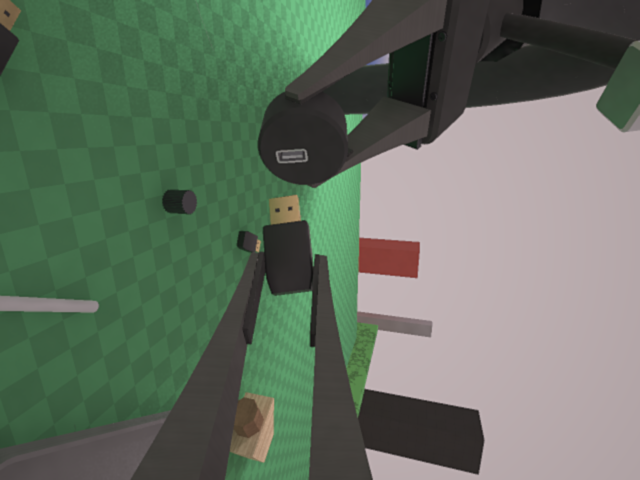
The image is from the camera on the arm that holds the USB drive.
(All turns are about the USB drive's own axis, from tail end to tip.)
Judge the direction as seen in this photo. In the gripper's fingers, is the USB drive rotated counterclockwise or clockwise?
counterclockwise
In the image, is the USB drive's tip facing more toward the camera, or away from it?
away
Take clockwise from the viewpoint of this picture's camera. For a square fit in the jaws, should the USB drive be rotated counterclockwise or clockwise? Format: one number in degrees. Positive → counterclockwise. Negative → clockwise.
-6
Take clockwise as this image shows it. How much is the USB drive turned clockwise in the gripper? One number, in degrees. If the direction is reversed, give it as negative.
-6
